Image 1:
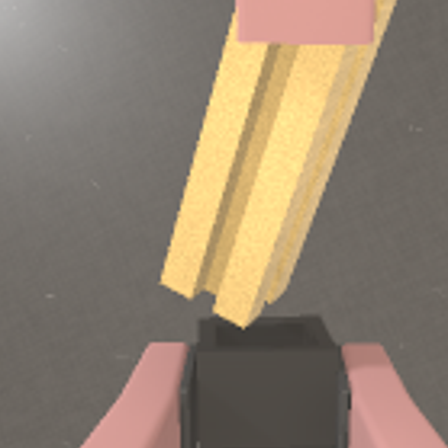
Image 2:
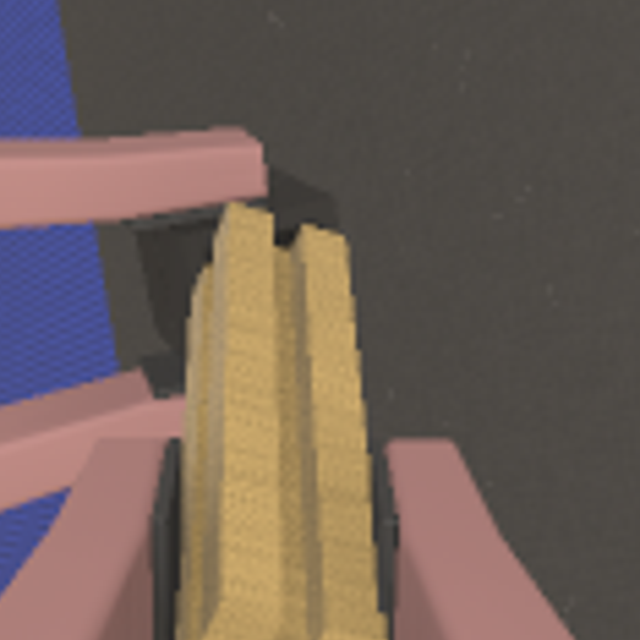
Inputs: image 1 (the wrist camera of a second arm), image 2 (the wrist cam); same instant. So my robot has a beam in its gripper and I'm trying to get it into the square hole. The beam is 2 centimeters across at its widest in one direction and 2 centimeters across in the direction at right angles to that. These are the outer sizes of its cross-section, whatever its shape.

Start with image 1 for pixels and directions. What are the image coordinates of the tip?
(224, 286)
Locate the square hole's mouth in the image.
(263, 332)
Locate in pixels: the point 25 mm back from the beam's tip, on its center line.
(259, 182)
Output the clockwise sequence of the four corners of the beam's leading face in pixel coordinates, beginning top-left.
(160, 282), (207, 249), (285, 290), (244, 328)
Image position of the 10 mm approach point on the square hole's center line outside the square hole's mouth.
(263, 287)
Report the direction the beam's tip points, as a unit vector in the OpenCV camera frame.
[-0.28, 0.78, 0.56]
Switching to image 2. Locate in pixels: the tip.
(266, 268)
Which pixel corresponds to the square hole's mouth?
(272, 293)
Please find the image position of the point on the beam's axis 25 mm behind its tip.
(268, 358)
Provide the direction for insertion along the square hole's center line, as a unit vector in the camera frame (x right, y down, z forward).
[-0.30, -0.30, 0.91]
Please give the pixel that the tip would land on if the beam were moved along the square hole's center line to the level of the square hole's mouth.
(246, 254)
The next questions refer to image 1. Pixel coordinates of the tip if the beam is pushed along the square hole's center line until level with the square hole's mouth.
(225, 337)
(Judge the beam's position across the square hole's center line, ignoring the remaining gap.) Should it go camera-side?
No.
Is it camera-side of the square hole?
Yes.
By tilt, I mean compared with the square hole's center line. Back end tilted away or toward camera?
toward
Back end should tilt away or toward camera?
away
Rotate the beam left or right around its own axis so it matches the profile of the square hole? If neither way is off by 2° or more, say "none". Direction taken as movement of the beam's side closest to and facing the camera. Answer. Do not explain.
right
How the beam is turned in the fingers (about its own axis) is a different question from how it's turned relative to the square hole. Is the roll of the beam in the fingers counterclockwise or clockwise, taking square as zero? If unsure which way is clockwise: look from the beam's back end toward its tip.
clockwise
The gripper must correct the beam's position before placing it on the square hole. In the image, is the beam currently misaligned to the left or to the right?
To the left
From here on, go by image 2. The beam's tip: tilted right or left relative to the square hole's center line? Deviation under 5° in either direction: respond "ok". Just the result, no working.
right
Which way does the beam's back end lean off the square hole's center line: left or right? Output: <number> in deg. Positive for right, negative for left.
-17
